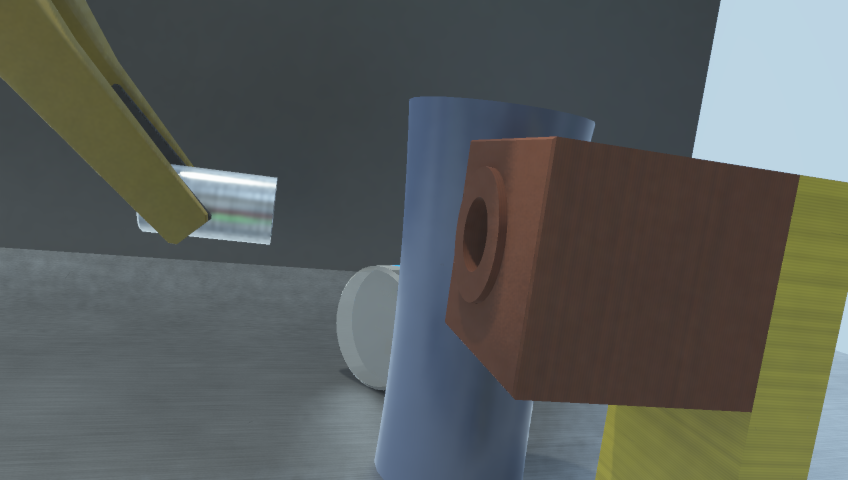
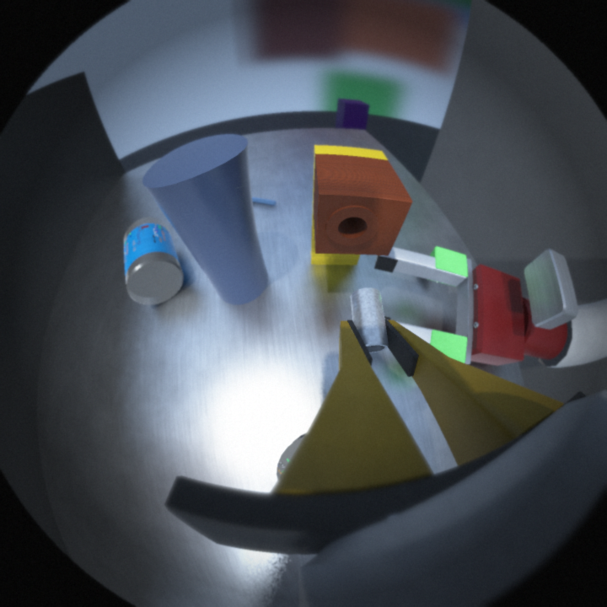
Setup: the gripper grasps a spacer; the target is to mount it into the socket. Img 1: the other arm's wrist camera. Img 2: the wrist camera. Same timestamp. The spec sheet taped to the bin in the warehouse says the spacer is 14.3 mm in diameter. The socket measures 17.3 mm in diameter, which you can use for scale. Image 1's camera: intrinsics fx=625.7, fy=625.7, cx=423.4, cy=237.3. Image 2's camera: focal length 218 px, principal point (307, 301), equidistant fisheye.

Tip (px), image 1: (273, 211)
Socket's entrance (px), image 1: (474, 234)
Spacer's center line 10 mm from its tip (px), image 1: (224, 205)
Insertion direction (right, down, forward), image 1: [0.97, 0.11, 0.23]
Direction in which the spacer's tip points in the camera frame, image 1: [0.97, 0.11, 0.22]
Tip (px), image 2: (365, 295)
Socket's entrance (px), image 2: (352, 228)
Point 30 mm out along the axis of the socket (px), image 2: (360, 269)
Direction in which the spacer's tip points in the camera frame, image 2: [0.00, -0.89, 0.46]
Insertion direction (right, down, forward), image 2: [-0.01, -0.89, 0.46]
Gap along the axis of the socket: 45.0 mm
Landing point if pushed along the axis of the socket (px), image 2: (353, 228)
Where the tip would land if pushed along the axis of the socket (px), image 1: (475, 234)
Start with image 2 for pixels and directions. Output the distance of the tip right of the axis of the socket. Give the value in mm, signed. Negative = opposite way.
0.3
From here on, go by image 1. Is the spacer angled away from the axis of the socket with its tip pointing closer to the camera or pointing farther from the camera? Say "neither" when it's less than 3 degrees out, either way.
neither
